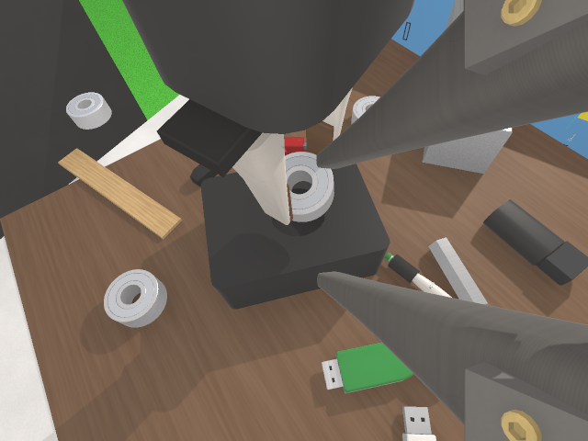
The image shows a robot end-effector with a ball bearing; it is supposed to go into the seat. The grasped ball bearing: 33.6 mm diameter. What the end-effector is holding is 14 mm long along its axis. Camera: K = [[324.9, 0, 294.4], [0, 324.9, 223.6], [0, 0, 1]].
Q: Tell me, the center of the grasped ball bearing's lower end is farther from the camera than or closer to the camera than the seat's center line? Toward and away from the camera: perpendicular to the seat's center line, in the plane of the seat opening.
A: Closer
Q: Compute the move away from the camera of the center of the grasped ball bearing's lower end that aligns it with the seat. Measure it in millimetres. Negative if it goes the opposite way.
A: 2.1
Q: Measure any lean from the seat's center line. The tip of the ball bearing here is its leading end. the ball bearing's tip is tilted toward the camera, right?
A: no
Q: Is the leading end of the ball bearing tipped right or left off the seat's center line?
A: Right
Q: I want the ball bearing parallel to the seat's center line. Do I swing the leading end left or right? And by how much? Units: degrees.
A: Left, 5.5°
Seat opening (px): x=297, y=211
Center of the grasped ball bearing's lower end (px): x=302, y=192
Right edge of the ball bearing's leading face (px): x=334, y=188
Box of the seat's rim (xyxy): [269, 188, 326, 236]
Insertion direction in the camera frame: [0.06, 0.51, 0.86]
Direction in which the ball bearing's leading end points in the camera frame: [0.13, 0.25, 0.96]
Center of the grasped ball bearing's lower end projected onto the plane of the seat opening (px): x=304, y=213
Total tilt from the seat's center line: 16.5°
